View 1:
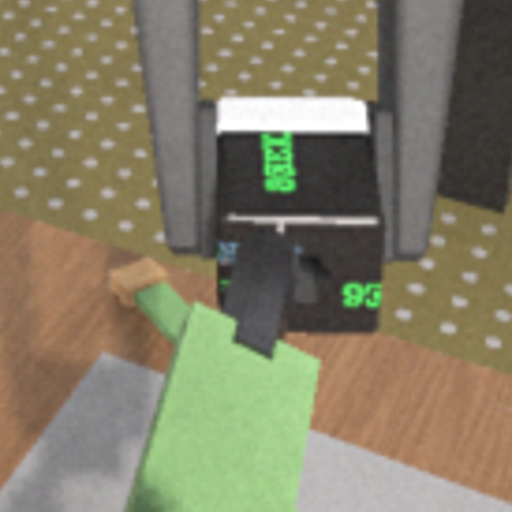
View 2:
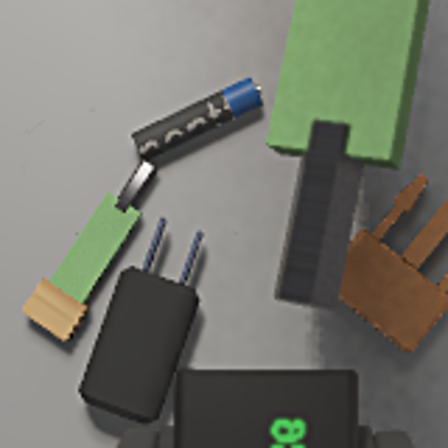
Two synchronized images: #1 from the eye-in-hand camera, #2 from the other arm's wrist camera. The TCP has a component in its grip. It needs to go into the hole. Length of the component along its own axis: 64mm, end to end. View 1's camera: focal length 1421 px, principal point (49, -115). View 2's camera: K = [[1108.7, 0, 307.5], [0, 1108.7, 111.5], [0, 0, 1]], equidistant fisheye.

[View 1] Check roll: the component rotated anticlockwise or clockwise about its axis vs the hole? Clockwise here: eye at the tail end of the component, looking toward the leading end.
clockwise
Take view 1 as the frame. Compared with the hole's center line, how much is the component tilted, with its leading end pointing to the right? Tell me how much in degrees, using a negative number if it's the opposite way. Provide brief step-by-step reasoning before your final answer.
Leading end at (271, 251)
30 mm back along its center line: (221, 458)
If it were straight, that would be at (286, 486)
The difference has a component of 62.4 px to the left
At about 11.42 px/mm, that's 62.4 / 11.42 = 5.5 mm
Its tail end leans asin(5.5 / 30) = 11° that way, so its leading end points to the right
Answer: 11
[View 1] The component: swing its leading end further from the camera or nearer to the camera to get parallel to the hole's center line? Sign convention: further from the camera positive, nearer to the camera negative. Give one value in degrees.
-6
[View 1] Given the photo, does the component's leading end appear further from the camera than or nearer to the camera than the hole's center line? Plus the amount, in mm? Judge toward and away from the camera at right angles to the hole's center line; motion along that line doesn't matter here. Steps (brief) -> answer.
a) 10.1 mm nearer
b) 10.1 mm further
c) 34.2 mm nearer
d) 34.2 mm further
View 1: leading end at (271, 251), hole at (299, 279)
View 2: leading end at (304, 304), hole at (266, 375)
Let g be the gap along the axis, d the offset away from view 1's camera, and s the offset to the right in view 1
s ≈ -2.9 mm
In view 1 it looks -3.0 mm out along the axis: 0.68 g + 0.73 d + 0.01 s = -3.0
In view 2 it looks 7.0 mm out along the axis: 1.0 g - 0.06 d + 0.01 s = 7.0
Solving: g = 6.4 mm, d = -10.1 mm
Answer: a
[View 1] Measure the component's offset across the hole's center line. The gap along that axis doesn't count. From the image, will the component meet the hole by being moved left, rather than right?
No
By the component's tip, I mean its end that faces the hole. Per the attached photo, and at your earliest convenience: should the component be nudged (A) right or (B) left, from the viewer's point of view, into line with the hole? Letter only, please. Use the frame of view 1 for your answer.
A
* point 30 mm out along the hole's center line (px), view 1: (319, 502)
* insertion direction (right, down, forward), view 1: [0.09, -0.46, 0.88]
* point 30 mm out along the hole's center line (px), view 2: (268, 106)
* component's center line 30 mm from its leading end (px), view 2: (359, 19)
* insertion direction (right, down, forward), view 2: [0.00, 0.95, -0.30]
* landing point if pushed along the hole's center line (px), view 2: (304, 368)
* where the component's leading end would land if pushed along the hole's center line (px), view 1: (268, 211)
